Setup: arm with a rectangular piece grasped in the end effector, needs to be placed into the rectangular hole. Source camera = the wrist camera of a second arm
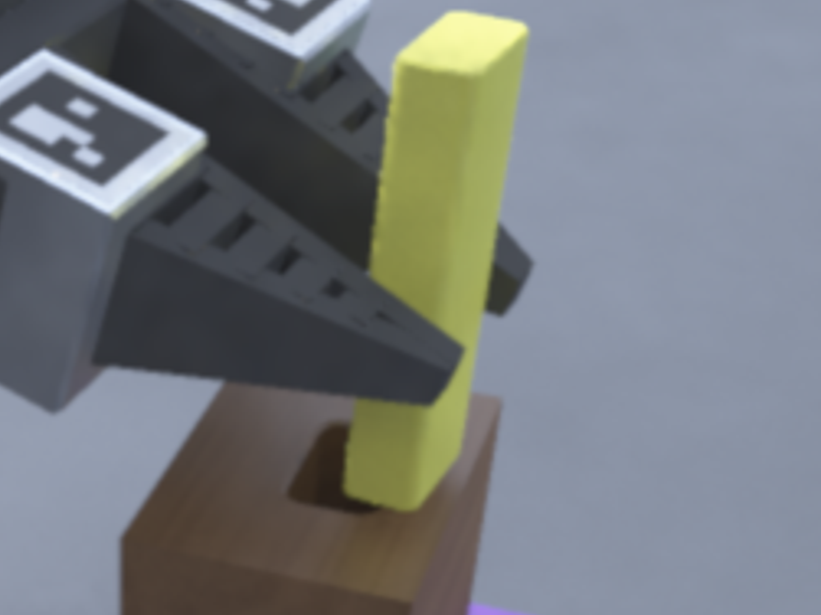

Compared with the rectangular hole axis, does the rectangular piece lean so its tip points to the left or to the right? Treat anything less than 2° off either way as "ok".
ok
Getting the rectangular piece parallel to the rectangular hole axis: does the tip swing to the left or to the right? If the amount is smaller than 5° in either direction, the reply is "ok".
ok
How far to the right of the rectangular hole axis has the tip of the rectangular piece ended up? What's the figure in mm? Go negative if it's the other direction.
5.2
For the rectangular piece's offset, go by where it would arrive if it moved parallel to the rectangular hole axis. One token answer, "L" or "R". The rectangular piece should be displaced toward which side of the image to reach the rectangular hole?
L
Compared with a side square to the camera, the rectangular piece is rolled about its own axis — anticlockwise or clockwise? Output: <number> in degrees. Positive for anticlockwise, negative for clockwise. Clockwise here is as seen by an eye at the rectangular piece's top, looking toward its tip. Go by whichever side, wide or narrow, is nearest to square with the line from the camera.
-17
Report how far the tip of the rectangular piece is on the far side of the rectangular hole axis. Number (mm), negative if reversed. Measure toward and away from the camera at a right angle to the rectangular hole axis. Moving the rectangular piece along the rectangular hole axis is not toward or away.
-3.5
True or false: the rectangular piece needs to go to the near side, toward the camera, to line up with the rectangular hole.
False
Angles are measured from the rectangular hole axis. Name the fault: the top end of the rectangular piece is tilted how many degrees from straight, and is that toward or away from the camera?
2 degrees away from the camera
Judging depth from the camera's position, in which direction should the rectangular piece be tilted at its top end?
Toward the camera's position
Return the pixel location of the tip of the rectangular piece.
(402, 472)
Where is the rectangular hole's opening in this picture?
(348, 465)
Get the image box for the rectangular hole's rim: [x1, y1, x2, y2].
[280, 418, 413, 516]
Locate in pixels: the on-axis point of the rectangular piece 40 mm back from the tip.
(463, 45)
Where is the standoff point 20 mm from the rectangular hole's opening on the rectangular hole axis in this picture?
(367, 276)
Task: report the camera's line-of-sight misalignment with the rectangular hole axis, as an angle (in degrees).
58°
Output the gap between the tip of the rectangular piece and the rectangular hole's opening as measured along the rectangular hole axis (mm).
1.9 mm
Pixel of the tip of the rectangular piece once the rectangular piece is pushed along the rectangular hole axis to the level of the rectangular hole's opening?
(400, 489)
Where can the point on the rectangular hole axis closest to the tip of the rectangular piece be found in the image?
(350, 448)
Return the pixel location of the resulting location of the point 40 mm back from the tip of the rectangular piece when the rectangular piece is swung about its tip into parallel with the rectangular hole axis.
(454, 50)
